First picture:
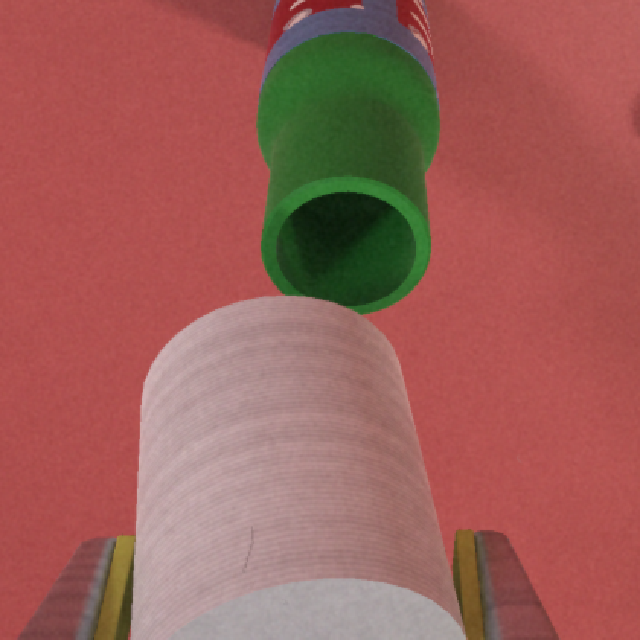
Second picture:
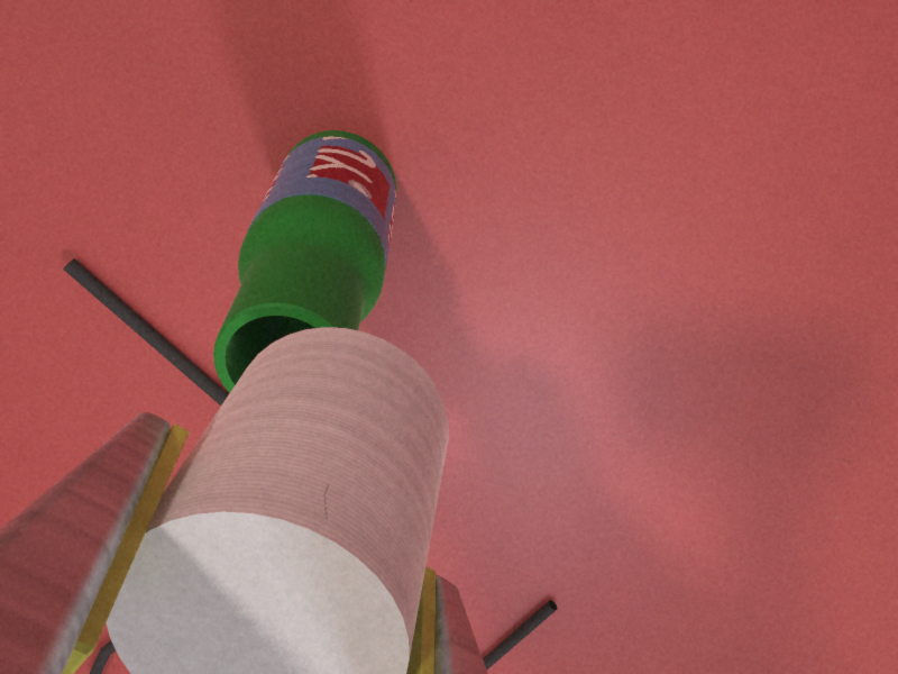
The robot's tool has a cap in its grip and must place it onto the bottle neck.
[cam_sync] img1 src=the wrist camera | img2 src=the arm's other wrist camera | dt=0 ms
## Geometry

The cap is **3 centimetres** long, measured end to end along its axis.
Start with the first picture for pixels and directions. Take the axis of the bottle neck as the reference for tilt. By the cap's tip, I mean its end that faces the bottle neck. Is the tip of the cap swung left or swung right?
It's swung left.
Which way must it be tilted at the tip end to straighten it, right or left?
right
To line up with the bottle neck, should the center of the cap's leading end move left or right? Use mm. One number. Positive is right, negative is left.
+5.8
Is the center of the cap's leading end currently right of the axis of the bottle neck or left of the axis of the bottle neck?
left
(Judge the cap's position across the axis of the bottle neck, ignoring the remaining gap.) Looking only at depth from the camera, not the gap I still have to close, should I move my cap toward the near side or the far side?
Toward the near side.
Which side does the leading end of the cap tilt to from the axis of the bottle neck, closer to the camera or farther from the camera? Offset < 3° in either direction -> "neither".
neither
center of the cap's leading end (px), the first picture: [275, 396]
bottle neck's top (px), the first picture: [346, 250]
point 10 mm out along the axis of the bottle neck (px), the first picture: [345, 314]
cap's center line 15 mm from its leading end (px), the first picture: [288, 525]
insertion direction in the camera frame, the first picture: [-0.09, -0.51, 0.85]
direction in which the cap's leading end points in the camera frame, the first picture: [-0.22, -0.52, 0.83]
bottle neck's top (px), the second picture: [282, 364]
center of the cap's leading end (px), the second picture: [341, 423]
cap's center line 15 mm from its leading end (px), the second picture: [305, 512]
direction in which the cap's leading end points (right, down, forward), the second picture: [0.10, -0.43, 0.90]
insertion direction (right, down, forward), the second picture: [0.00, -0.51, 0.86]
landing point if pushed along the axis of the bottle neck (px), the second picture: [354, 355]
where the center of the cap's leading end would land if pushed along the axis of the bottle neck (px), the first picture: [284, 303]
